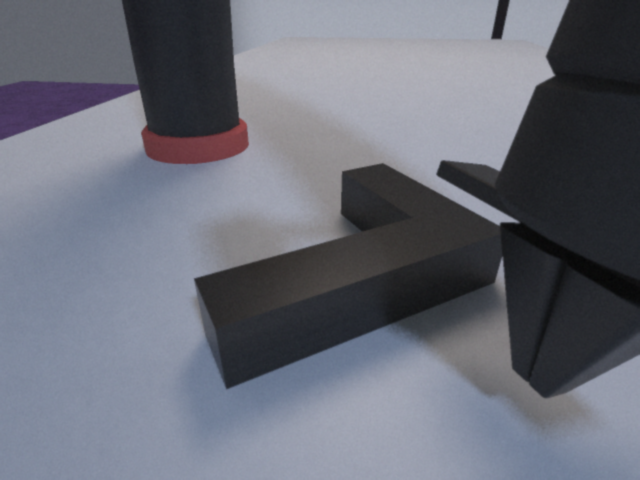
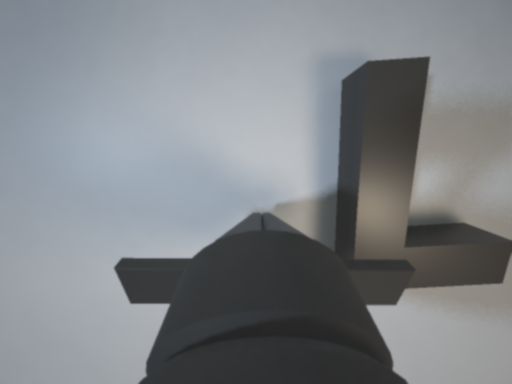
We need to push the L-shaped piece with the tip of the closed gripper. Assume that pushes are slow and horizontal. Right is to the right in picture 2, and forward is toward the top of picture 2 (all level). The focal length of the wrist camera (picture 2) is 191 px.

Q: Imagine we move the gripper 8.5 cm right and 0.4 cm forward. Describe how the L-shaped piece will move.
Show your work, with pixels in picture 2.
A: The push goes from (261, 219) to (397, 212).
In picture 2, it goes mostly right.
The center of mass is at (392, 210). Projected to the push's height, it's at (396, 211).
The push's line passes through the center of mass.
Pushing right, through the center of mass, slides it with almost no turn.
Answer: It slides along with almost no turn.

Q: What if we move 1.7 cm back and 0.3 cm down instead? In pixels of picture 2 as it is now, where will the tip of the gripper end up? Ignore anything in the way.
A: (261, 242)

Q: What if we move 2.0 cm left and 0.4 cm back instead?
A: (229, 224)

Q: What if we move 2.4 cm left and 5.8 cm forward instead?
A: (219, 123)

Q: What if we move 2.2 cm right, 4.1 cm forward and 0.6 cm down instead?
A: (297, 153)
